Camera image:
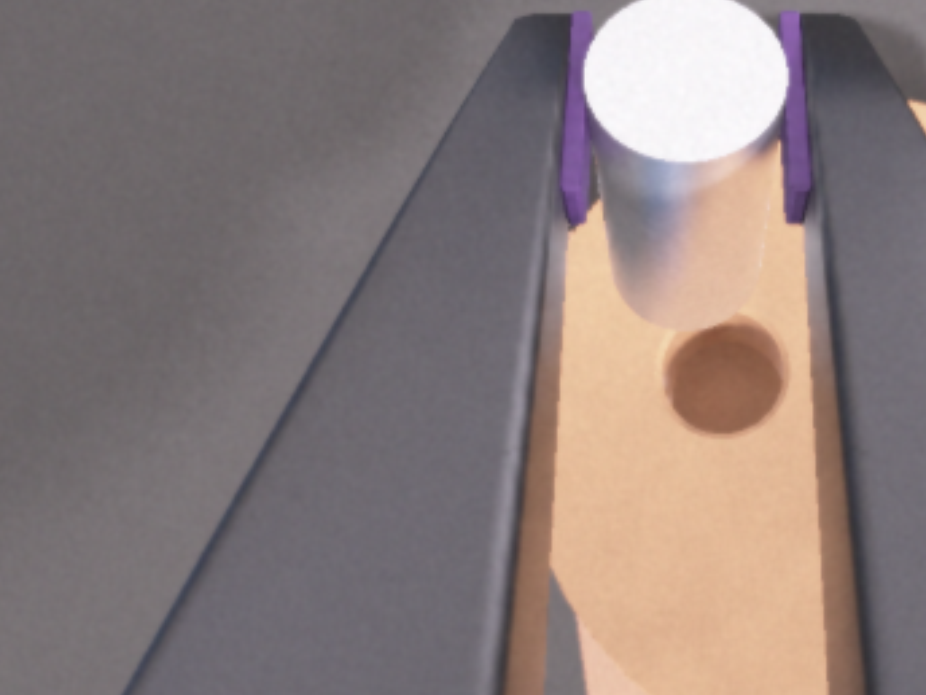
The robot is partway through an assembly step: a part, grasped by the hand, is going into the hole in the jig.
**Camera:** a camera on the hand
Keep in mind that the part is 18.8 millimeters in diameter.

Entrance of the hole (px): (722, 368)
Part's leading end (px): (685, 257)
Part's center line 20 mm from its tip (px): (685, 182)
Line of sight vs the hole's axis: 15.7°
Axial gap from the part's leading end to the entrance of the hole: 43.6 mm
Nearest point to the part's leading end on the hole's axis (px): (700, 271)
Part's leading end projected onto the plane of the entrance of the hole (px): (710, 357)
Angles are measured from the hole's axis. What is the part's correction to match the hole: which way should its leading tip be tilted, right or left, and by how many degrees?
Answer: Right, 5.6 degrees
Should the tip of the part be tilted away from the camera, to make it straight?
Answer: Yes
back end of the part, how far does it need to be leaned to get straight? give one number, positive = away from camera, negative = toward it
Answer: -1.6°
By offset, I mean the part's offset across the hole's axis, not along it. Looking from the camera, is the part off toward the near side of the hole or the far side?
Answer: Far side
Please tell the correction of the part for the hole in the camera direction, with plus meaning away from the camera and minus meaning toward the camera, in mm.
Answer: -2.1 mm
